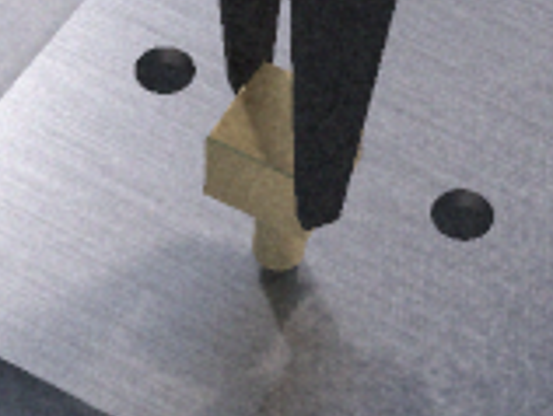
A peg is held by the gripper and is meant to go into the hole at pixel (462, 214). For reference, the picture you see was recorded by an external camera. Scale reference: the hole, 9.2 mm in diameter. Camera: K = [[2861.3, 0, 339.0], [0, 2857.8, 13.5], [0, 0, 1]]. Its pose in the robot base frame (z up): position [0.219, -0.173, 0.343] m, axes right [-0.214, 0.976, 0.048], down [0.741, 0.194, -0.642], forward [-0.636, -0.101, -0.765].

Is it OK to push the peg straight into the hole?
Not yet. Move the peg 26 mm right and 11 mm away from the camera. Then guide it straight in.
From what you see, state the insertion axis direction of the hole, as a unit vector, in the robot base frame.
[0.00, 0.00, -1.00]
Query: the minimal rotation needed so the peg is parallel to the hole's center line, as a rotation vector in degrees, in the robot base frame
[0, 0, 0]
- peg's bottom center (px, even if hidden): (278, 252)
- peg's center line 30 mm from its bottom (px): (285, 123)
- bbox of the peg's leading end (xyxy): [259, 237, 297, 268]
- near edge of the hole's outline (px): (460, 240)
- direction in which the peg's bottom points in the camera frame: [-0.05, 0.64, 0.76]
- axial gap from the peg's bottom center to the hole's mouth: 2 mm
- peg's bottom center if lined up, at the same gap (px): (463, 208)
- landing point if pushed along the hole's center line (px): (278, 259)
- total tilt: 0°
